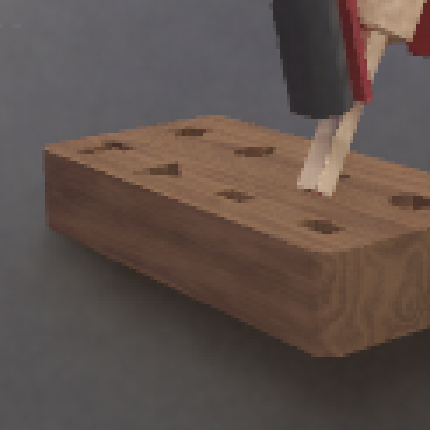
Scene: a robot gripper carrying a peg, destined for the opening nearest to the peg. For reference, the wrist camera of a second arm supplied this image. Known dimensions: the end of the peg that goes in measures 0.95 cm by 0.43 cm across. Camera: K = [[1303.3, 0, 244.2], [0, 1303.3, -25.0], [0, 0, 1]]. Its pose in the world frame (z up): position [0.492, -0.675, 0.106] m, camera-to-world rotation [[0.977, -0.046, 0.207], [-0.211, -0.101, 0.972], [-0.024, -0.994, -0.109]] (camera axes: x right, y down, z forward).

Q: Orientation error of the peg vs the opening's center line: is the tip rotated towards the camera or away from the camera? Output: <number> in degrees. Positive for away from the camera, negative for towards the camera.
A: -22
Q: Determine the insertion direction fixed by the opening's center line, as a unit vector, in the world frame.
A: [0.00, 0.00, -1.00]
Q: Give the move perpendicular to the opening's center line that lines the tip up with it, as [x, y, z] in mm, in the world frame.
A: [0.9, -1.5, 0.0]
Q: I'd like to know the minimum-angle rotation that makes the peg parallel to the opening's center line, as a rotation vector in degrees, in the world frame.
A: [14, -26, 0]
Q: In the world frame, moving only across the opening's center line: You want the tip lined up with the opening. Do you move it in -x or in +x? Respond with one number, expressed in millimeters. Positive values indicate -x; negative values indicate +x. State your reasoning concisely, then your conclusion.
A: Move right ≈ 1.2 mm, along [0.97, -0.26, 0.00]
Move away from the camera ≈ -1.3 mm, along [0.26, 0.97, 0.00]
x: 1.2 × 0.97 + -1.3 × 0.26 = 0.8 mm
So: -0.8
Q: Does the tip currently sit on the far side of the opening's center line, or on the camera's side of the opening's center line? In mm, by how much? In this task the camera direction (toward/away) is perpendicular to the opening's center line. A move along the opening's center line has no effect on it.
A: Unclear from this view: probably between 5.0 mm to the camera's side and 6.0 mm to the far side. I'd look again from closer, or from another side.
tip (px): (313, 192)
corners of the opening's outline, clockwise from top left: (294, 222), (314, 217), (346, 228), (326, 234)
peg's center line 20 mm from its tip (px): (344, 105)
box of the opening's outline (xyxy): [294, 217, 346, 234]
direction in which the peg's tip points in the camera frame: [-0.35, 0.91, -0.23]
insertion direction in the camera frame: [0.02, 0.99, 0.11]
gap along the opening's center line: 7.1 mm
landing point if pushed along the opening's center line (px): (314, 223)
